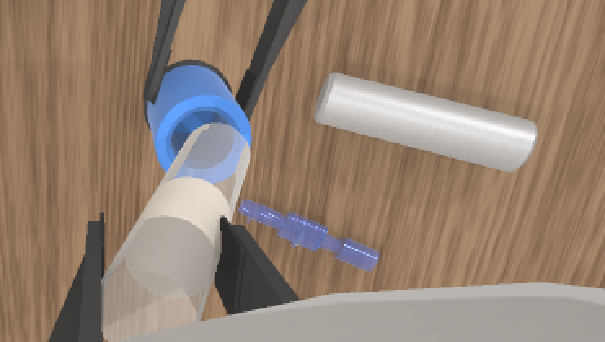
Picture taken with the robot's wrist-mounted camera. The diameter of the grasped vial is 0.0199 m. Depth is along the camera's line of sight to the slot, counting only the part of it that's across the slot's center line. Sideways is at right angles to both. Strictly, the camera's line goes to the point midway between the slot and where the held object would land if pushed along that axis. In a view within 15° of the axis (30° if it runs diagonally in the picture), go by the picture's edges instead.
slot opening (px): [203, 142]
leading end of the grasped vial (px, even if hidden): [216, 153]
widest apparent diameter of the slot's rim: 64 px
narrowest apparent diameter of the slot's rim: 57 px
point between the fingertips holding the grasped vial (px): [160, 248]
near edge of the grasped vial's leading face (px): [206, 126]
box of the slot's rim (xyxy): [172, 112, 234, 171]
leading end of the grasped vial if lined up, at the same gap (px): [214, 170]
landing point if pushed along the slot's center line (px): [205, 127]
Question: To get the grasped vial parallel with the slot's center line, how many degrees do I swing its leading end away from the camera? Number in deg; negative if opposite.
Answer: -9
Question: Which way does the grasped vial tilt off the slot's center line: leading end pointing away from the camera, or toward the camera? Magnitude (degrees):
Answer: 9 degrees away
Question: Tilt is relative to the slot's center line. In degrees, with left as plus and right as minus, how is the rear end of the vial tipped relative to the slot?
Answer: +16°
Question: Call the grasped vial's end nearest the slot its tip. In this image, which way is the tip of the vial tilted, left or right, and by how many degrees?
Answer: Right, 16 degrees
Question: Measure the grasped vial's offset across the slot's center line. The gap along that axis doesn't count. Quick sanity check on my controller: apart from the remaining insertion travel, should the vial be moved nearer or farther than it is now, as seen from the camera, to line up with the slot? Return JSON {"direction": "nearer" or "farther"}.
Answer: {"direction": "farther"}
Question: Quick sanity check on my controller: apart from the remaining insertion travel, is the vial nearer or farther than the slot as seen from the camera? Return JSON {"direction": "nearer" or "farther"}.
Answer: {"direction": "nearer"}
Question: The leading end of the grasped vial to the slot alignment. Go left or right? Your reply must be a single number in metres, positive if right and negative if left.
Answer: -0.0025
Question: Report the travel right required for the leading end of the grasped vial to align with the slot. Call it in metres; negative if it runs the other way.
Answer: -0.0025
